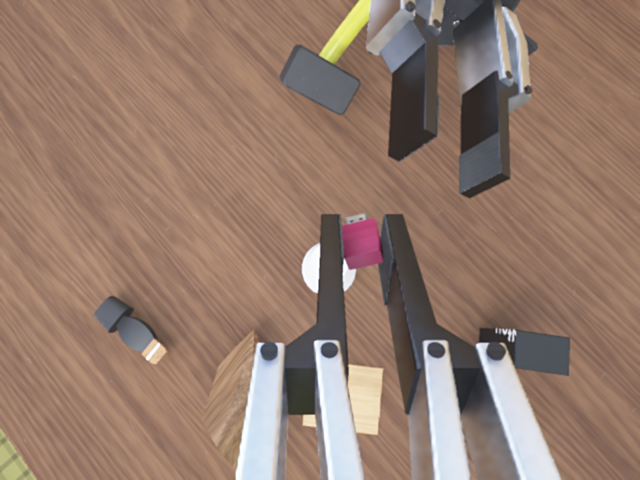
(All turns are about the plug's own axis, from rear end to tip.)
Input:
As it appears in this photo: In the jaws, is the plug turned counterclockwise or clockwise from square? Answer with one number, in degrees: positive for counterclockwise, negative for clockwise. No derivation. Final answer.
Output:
+16

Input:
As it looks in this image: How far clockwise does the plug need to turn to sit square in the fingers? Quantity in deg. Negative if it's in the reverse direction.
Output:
+16

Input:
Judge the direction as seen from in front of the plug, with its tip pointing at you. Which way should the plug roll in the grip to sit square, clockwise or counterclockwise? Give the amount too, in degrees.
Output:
Counterclockwise, 16 deg

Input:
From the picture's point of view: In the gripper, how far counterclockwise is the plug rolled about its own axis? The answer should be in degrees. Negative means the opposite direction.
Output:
+16
